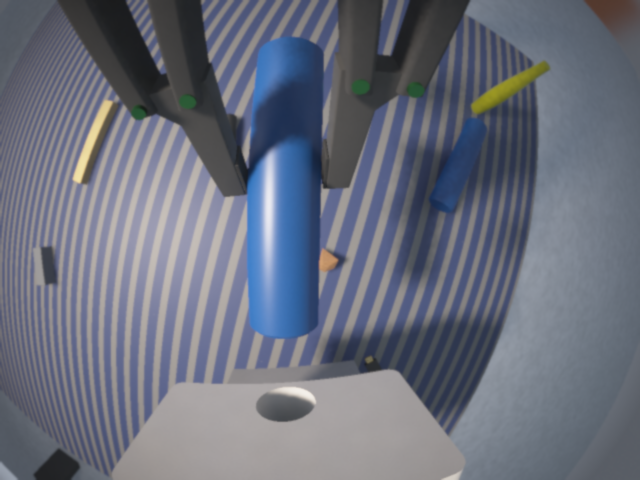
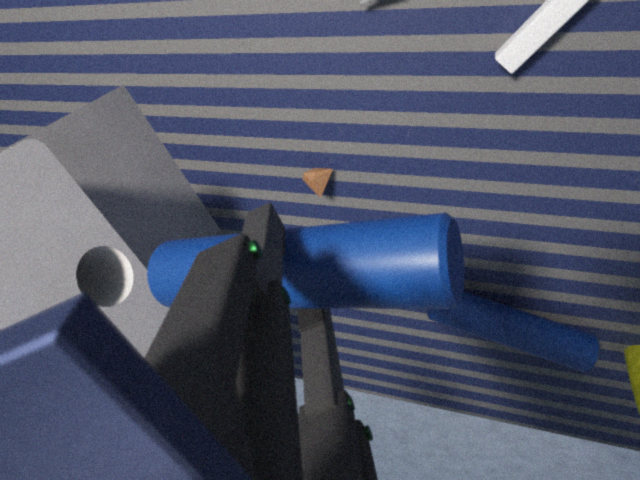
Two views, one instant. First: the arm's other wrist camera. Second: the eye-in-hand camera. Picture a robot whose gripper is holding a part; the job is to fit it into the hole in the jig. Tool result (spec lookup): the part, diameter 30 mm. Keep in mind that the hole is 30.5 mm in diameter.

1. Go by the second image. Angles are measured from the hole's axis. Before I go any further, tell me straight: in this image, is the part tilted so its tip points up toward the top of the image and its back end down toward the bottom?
Yes
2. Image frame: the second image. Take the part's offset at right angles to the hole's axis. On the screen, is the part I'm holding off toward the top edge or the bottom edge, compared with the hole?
bottom
